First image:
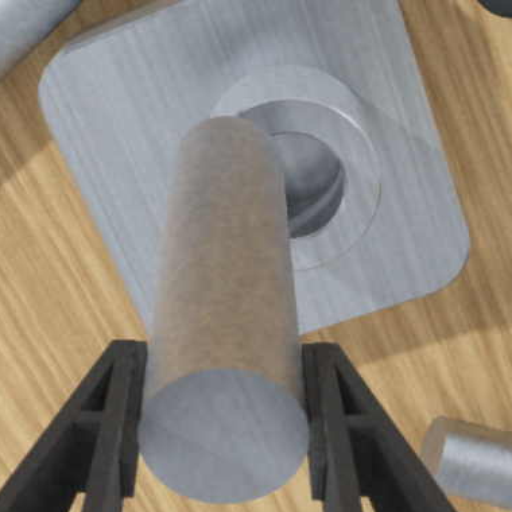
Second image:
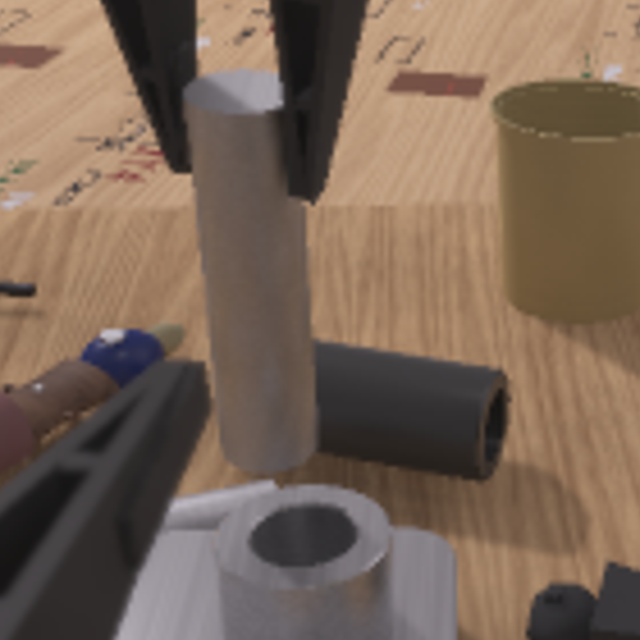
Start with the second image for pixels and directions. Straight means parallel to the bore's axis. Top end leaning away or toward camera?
toward
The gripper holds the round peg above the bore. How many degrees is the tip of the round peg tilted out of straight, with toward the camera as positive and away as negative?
-5°
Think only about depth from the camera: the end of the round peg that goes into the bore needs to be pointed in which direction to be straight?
Toward the camera
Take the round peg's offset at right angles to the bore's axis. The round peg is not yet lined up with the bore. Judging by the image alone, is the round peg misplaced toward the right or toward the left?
Toward the left
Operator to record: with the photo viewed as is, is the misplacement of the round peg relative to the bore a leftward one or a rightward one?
Leftward
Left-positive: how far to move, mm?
-4.6 mm
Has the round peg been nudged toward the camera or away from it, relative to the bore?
Away from it
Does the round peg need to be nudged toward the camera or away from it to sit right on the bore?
Toward it
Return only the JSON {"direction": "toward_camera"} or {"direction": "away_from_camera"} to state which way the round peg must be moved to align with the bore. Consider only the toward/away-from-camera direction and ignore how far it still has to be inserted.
{"direction": "toward_camera"}
